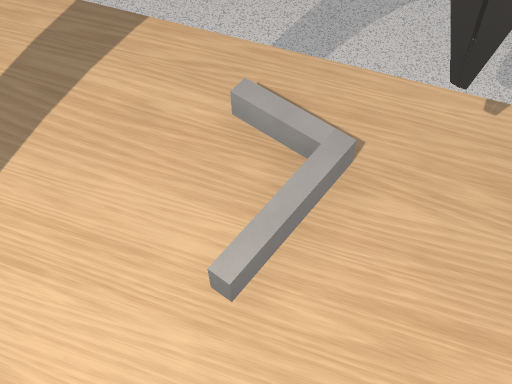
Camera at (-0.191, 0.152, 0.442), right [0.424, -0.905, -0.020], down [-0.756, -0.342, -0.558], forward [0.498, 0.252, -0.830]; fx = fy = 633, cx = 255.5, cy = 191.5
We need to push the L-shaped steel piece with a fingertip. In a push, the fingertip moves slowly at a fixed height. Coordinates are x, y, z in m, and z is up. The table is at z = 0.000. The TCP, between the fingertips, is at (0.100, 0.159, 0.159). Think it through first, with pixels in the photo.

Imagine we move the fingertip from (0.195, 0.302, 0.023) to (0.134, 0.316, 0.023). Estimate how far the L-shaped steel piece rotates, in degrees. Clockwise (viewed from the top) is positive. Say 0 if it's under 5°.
Center of mass: (284, 175)
Path: (296, 72) to (253, 113)
Looking along the push, its line passes 0.057 m right of the center of mass.
Pushing on the right turns it counterclockwise.
Answer: -11
